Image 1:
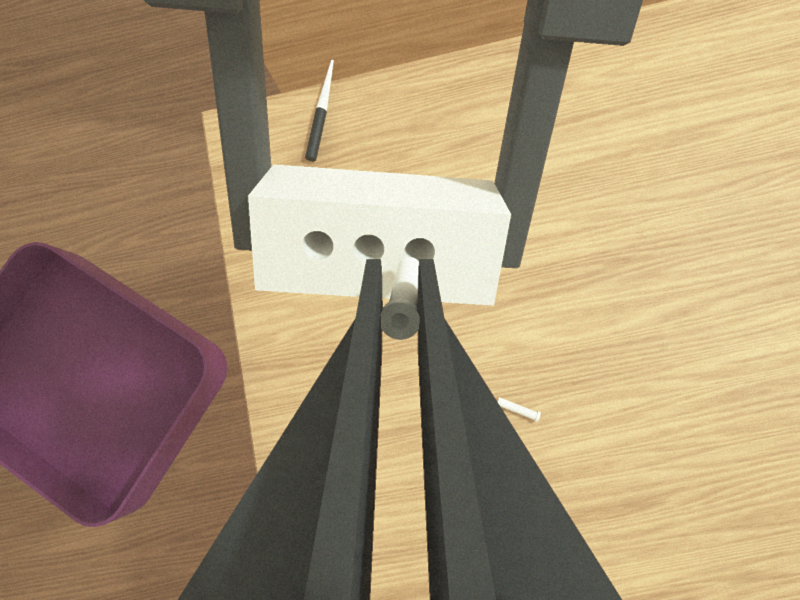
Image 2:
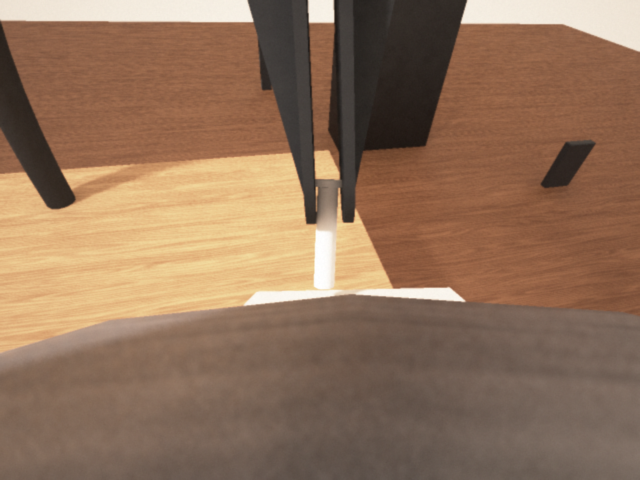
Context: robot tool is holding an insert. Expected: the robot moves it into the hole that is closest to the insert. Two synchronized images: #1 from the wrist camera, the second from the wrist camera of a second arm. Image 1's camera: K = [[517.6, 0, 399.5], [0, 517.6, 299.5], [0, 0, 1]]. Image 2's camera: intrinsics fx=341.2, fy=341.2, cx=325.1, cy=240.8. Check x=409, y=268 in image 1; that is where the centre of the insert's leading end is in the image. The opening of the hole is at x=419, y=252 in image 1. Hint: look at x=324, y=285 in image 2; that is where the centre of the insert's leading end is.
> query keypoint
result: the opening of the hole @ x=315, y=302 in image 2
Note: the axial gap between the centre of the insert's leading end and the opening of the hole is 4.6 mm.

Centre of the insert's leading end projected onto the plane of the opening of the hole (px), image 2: x=324, y=300
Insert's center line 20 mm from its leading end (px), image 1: x=404, y=298

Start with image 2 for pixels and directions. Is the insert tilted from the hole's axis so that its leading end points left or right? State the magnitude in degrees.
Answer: 4° left

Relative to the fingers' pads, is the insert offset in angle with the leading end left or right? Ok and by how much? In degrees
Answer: 4° left
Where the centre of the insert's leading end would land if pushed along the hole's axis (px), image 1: x=409, y=260

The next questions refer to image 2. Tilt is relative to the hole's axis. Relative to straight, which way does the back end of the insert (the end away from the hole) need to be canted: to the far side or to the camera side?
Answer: Far side

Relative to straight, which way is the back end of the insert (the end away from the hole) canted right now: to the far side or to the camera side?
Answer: Camera side
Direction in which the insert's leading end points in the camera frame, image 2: [-0.04, 0.97, 0.23]
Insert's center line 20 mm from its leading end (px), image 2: x=326, y=221

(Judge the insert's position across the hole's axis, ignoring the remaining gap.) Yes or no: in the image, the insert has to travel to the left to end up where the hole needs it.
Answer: Yes

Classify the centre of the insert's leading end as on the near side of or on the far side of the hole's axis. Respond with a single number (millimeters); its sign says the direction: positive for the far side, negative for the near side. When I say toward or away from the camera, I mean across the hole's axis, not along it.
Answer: 2.5
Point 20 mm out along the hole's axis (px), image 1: x=422, y=287
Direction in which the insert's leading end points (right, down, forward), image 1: [0.08, -0.38, 0.92]

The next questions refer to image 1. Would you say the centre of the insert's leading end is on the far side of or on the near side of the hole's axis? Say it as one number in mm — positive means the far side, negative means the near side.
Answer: 2.3

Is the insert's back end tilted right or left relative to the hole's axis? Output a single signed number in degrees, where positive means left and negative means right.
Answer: 4

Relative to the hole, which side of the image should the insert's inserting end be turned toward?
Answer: Left
